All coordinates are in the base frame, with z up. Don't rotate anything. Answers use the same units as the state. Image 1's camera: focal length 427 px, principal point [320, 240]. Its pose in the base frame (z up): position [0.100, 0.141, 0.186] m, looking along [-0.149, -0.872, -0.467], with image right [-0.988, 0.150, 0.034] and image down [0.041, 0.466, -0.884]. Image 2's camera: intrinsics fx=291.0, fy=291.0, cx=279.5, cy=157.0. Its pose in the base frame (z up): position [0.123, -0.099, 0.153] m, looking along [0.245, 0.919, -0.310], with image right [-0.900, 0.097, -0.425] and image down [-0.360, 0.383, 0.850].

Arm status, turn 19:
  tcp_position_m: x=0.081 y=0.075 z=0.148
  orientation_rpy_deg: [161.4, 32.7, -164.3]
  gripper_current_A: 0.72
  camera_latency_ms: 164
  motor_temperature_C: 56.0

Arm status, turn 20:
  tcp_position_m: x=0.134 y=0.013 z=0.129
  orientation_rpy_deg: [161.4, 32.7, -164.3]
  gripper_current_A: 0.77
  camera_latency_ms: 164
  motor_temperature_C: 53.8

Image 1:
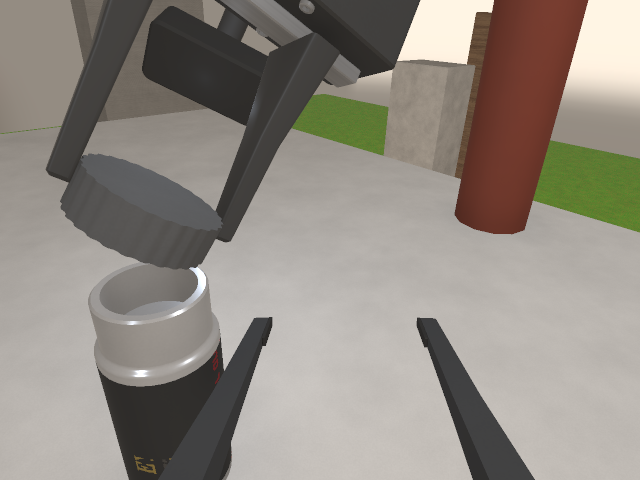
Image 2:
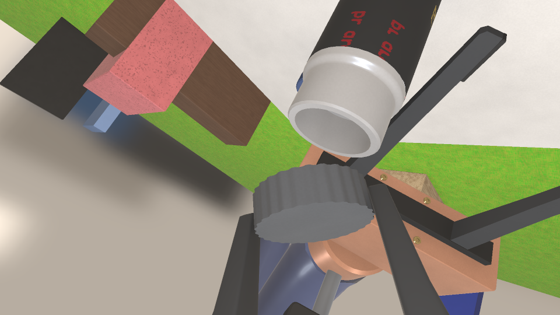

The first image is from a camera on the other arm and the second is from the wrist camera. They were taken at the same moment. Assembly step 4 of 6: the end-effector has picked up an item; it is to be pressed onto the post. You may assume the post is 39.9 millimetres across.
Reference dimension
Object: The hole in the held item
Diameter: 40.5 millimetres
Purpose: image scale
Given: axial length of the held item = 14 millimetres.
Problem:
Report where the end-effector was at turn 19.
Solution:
x=0.081 y=0.075 z=0.148
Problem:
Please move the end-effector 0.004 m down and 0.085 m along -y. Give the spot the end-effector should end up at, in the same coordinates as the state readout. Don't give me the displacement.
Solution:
x=0.134 y=-0.072 z=0.125
